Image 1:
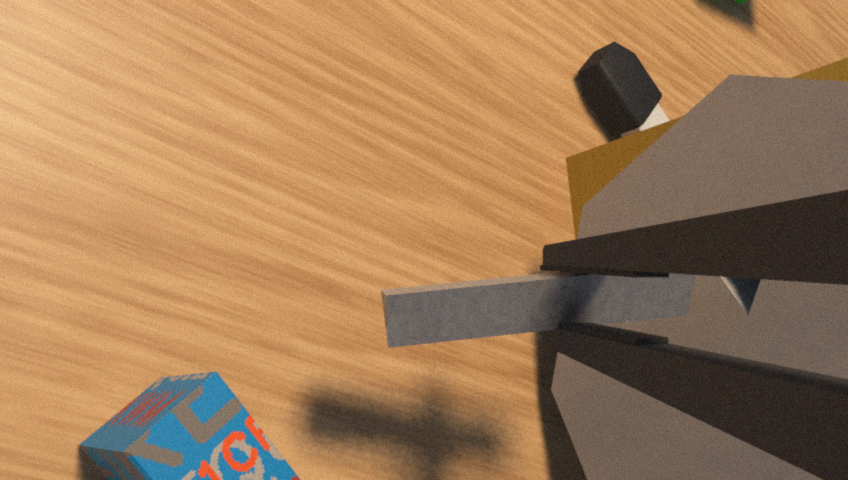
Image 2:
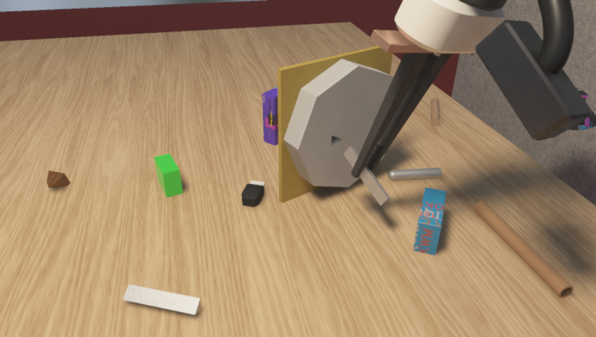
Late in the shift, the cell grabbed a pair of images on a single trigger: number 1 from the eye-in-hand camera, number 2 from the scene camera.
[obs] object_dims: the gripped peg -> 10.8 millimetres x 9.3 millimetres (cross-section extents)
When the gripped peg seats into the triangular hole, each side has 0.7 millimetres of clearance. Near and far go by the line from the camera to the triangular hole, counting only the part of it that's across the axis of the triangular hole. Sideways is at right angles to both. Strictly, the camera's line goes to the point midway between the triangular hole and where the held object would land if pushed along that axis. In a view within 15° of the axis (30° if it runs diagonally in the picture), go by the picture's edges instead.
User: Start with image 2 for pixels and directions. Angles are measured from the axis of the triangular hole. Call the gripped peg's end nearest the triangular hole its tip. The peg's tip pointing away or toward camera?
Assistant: toward

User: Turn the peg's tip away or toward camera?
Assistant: away

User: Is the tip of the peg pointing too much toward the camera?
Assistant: Yes

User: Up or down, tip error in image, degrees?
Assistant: Up 21.1°

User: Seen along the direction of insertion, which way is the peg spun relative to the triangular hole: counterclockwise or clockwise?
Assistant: It's spun clockwise.
